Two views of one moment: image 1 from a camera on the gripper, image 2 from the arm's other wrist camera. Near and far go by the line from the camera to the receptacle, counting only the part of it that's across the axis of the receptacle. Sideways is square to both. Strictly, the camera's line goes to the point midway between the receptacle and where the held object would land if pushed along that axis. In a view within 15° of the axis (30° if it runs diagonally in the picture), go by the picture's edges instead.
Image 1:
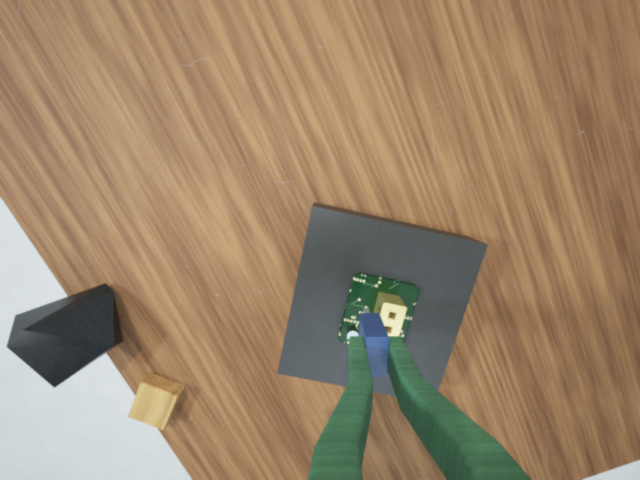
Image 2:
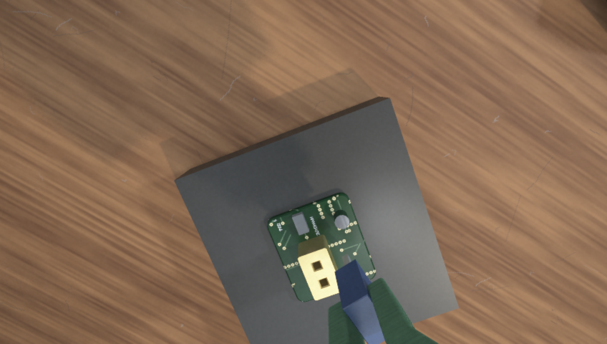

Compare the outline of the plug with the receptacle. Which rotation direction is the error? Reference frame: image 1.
Counterclockwise
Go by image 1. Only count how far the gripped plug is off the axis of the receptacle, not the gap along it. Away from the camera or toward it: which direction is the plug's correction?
Away from the camera.
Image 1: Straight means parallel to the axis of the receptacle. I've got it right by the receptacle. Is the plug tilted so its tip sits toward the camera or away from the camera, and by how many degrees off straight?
Tip away from the camera, 2°
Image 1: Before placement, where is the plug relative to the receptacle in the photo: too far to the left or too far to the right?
It's too far to the left.
